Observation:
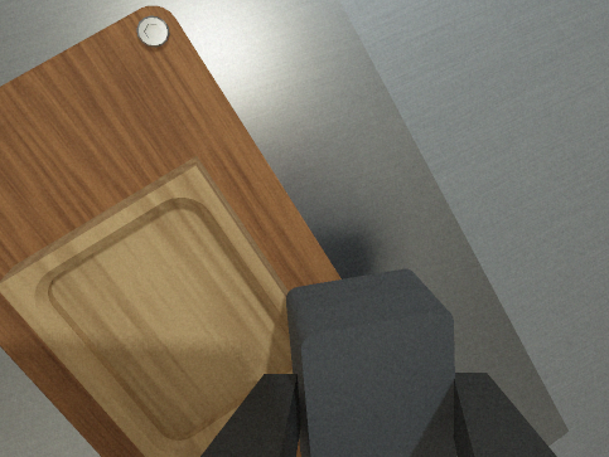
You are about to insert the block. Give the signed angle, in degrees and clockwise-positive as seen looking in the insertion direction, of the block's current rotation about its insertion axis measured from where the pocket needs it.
+26°
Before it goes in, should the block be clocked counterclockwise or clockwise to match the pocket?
counterclockwise
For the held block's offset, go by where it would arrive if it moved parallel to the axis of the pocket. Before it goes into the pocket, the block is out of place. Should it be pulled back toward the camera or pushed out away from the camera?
Pulled back
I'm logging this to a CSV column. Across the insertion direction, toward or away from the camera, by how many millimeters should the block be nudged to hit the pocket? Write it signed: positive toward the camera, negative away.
19
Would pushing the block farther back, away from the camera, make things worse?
Yes
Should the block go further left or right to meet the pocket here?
left
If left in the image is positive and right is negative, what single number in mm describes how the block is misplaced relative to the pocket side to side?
-37 mm
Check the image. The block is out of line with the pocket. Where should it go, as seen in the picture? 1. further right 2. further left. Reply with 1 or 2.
2
